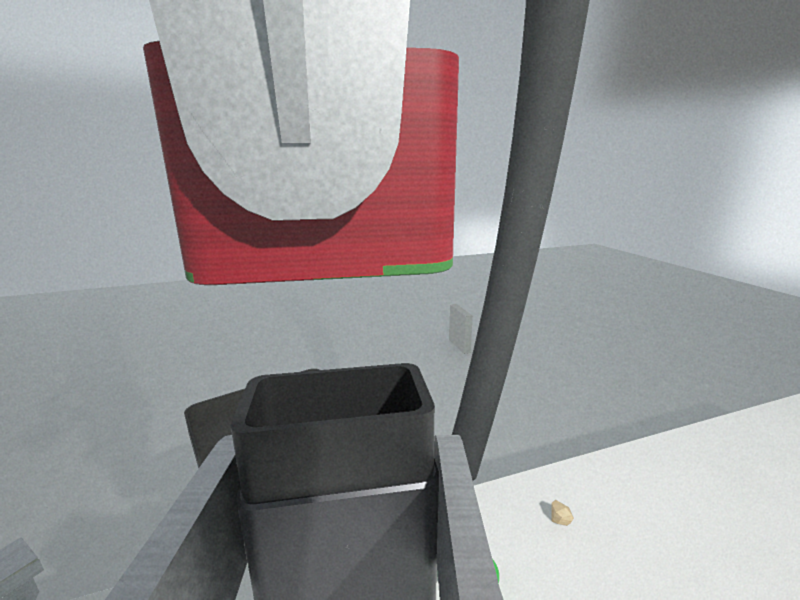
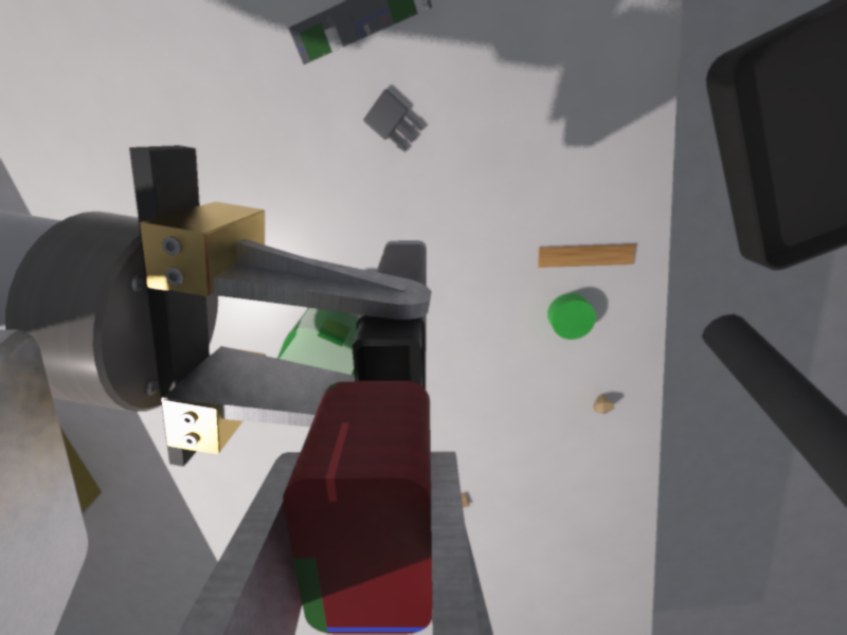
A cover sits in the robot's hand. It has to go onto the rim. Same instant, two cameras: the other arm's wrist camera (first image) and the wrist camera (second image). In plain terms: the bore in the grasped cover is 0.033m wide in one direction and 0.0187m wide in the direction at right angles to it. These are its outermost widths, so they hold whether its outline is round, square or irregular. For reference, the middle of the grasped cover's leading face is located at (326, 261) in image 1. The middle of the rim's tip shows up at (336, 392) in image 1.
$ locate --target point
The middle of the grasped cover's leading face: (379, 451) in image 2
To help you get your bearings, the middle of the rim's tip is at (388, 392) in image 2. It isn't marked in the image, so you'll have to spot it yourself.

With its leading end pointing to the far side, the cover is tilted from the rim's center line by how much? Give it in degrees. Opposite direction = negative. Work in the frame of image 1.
0
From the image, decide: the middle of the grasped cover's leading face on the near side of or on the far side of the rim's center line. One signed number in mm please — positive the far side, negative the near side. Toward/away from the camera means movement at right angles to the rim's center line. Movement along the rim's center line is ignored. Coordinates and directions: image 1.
0.0
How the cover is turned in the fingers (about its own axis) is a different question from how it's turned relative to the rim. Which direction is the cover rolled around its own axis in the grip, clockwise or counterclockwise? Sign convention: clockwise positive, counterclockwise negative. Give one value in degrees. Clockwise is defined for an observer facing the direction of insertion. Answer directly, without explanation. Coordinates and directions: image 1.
0
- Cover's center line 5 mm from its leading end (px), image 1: (324, 229)
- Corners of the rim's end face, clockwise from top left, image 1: (250, 375), (416, 361), (438, 412), (226, 434)
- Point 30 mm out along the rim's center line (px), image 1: (323, 219)
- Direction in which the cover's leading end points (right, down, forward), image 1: [0.01, 0.95, 0.32]
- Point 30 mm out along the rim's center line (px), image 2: (376, 473)
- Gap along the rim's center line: 23.5 mm
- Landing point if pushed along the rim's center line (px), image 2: (388, 392)
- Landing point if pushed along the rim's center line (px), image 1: (336, 392)
